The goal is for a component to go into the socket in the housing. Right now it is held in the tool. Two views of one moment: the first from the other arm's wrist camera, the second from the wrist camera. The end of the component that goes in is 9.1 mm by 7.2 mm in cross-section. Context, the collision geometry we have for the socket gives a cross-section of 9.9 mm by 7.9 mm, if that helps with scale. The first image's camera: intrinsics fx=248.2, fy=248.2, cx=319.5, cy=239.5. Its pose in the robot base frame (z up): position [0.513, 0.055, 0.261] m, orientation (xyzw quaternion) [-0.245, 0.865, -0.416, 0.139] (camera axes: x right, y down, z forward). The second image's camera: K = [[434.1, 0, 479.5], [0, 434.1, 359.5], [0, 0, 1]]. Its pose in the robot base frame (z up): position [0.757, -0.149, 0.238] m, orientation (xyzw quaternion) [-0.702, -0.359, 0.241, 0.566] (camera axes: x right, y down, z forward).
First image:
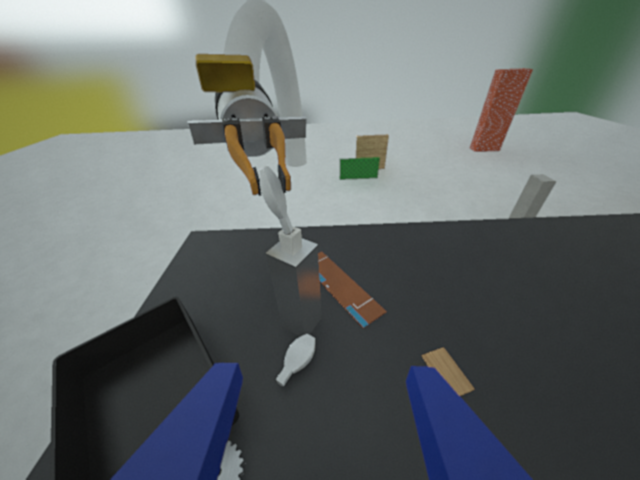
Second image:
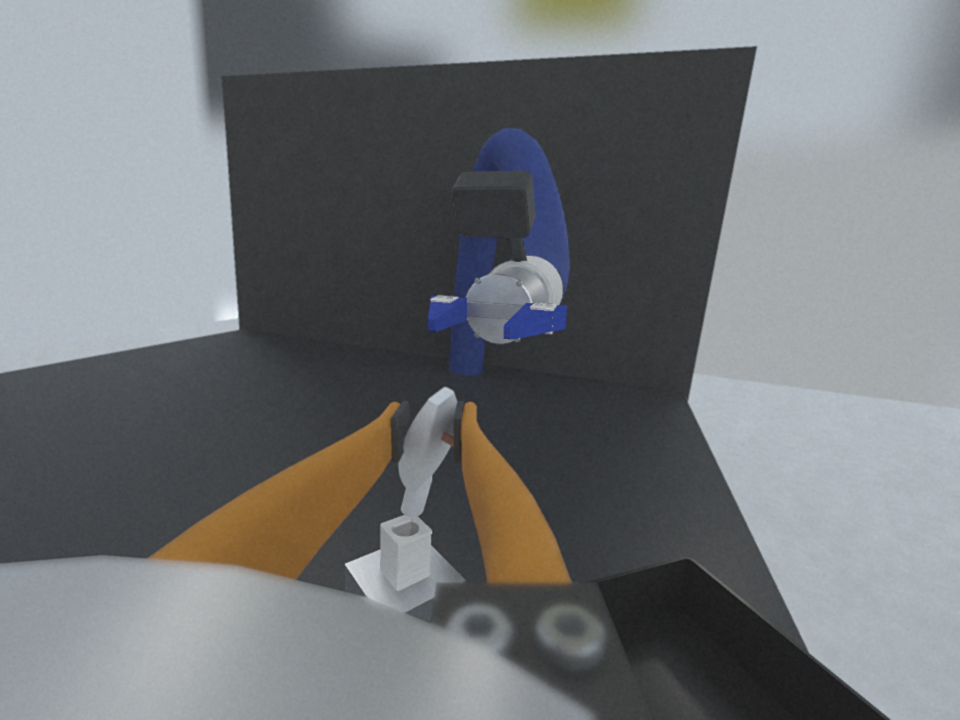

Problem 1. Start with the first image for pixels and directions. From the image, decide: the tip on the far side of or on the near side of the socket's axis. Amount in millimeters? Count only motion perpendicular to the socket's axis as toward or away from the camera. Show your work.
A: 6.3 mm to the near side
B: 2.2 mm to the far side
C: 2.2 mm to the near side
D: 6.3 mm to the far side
The first image: tip at (289, 231), socket at (289, 231)
The second image: tip at (411, 507), socket at (405, 527)
Let g be the gap along the axis, d the offset away from the first image's camera, and s the offset to the right in the first image
s ≈ -0.2 mm
In the first image it looks -0.1 mm out along the axis: 0.82 g + 0.58 d = -0.1
In the second image it looks 7.0 mm out along the axis: 0.82 g - 0.55 d + 0.17 s = 7.0
Solving: g = 4.3 mm, d = -6.3 mm
Final answer: A

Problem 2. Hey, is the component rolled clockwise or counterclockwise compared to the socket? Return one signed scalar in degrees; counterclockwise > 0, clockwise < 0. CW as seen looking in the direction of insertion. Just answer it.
+26

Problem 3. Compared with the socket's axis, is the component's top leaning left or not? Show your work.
Tip at (289, 231)
50 mm back along its center line: (265, 173)
If it were straight, that would be at (281, 174)
The difference has a component of 15.8 px left
At about 1.38 px/mm, that's 15.8 / 1.38 = 11.4 mm
Its top leans asin(11.4 / 50) = 13° that way, so its tip points right
Final answer: yes

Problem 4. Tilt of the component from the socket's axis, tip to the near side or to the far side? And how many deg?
near side, 14 degrees
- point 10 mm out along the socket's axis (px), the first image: (288, 221)
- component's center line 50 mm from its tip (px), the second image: (438, 406)
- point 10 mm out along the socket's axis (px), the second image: (406, 503)
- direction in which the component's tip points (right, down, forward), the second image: [-0.25, 0.84, 0.49]
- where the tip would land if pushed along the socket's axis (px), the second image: (411, 517)
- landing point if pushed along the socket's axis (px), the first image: (290, 235)
